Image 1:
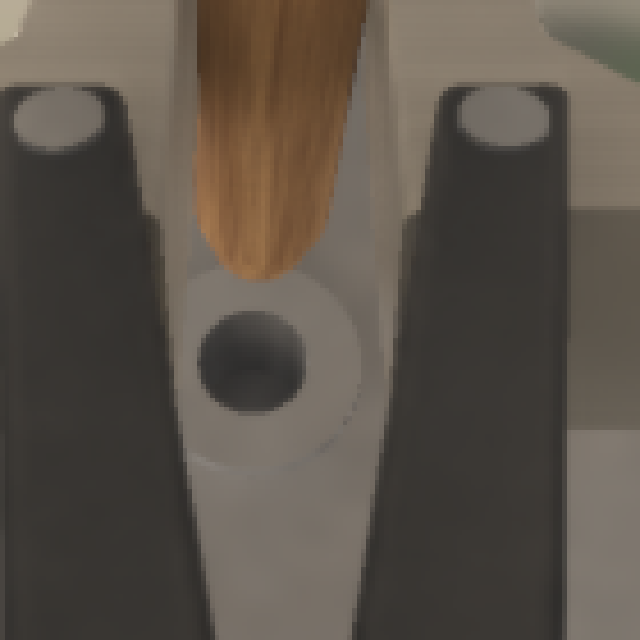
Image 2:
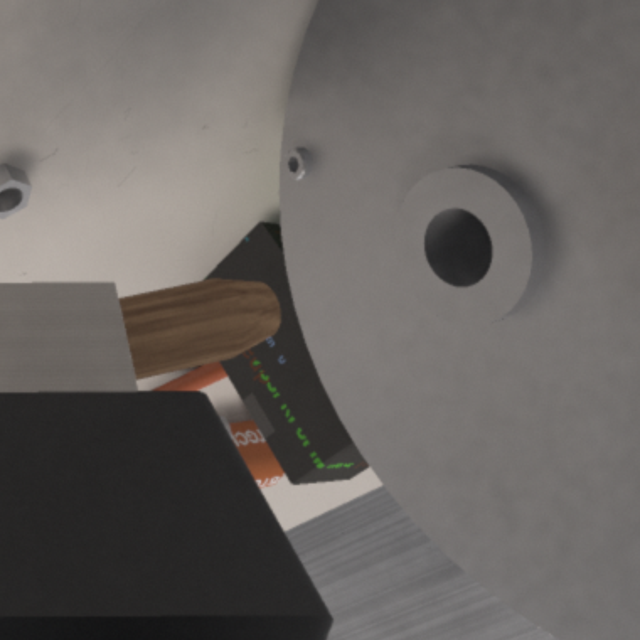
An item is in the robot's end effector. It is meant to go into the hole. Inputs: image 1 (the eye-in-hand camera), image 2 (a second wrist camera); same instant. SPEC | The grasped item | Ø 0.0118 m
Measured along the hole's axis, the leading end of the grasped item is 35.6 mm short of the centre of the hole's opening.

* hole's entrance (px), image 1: (252,361)
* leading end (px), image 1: (258,240)
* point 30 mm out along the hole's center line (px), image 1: (255,241)
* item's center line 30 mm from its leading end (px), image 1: (276,54)
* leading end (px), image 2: (262,309)
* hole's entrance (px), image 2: (456,248)
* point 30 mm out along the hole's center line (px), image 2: (285,288)
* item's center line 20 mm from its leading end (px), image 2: (137,336)
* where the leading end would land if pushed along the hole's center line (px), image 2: (469,260)
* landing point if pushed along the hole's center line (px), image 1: (254,384)
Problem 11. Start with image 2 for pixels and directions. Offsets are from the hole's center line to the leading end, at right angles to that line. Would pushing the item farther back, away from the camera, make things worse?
No
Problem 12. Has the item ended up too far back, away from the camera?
No
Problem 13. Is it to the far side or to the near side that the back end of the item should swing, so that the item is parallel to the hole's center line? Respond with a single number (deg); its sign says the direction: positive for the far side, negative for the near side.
2
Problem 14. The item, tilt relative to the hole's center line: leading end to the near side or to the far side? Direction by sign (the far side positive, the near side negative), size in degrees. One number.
2
